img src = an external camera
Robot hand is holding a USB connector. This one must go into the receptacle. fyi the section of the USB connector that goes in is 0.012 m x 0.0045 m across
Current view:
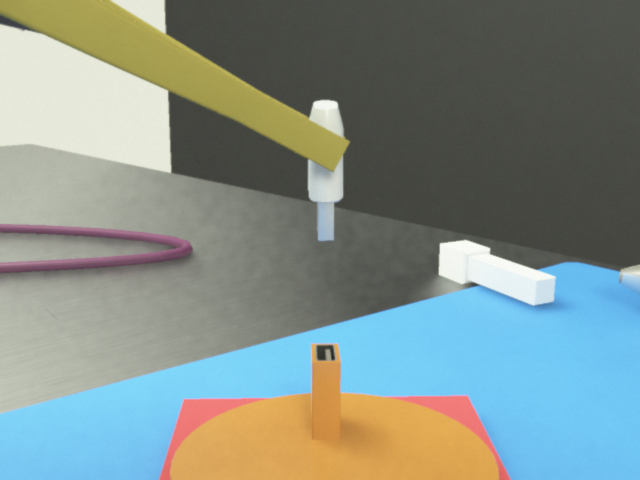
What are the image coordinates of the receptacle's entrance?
[325, 352]
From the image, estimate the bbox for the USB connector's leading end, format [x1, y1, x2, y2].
[317, 225, 333, 241]
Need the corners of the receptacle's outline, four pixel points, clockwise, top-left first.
[316, 345], [333, 345], [335, 360], [317, 360]
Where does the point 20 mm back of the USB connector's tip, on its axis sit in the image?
[325, 167]
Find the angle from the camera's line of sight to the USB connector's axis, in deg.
67.9
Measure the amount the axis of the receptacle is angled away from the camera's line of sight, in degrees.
68.9
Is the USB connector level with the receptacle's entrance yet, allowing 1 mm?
no
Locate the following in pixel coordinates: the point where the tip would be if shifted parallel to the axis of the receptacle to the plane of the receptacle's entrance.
[324, 352]
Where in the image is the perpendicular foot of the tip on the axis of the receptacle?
[326, 233]
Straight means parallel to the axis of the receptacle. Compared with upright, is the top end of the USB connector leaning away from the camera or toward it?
toward
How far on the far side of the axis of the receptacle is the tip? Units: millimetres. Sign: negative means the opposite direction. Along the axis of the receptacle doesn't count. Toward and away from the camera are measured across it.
0.2
